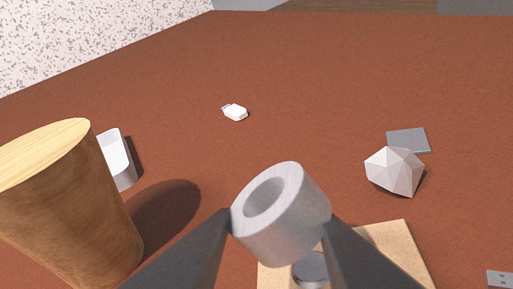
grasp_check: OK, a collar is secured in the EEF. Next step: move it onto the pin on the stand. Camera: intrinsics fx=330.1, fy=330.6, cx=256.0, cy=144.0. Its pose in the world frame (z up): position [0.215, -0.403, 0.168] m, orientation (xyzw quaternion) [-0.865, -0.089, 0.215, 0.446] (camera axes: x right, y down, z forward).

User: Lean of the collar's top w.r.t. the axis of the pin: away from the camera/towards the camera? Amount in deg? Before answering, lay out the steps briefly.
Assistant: Lower end at [292, 227]
10 mm back along its center line: [277, 212]
If it were straight, that would be at [286, 210]
The difference has a component of 2.6 px away from the camera
At about 1.71 px/mm, that's 2.6 / 1.71 = 1.5 mm
Its top leans asin(1.5 / 10) = 9° that way, so its lower end points towards the camera
Answer: away, 9 degrees

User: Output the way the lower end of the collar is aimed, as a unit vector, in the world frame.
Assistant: [0.38, 0.04, -0.92]

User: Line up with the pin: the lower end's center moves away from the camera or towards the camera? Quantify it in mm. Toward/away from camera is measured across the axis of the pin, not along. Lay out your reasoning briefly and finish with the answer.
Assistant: Lower end at [292, 227], pin at [311, 266]
Gap along the axis ≈ 28.1 mm
Pushed straight on, it lands at [306, 268]
Its miss has a component of 0.8 px towards the camera
Scale that way ≈ 1.85 px/mm
Offset = 0.8 / 1.85 = 0.4 mm
Answer: away, 0.4 mm

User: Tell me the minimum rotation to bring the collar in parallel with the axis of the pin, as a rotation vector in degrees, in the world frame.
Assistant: [-2, 23, 0]

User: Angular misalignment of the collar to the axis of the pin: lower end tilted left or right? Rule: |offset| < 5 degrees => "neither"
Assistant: right

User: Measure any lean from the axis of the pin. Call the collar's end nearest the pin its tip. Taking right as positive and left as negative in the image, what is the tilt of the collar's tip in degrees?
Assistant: 21°

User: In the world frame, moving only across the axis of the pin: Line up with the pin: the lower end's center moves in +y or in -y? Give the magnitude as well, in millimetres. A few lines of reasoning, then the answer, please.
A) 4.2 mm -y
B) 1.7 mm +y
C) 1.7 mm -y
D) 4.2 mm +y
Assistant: Move right ≈ 2.5 mm, along [0.87, 0.49, 0.00]
Move away from the camera ≈ 0.5 mm, along [-0.49, 0.87, 0.00]
y: 2.5 × 0.49 + 0.5 × 0.87 = 1.7 mm
Answer: B

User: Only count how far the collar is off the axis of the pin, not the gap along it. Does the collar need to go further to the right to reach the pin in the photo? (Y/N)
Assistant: Y

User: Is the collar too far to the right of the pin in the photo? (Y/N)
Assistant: N
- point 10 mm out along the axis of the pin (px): [306, 252]
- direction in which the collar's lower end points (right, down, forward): [0.63, 0.71, 0.33]
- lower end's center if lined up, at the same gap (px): [297, 224]
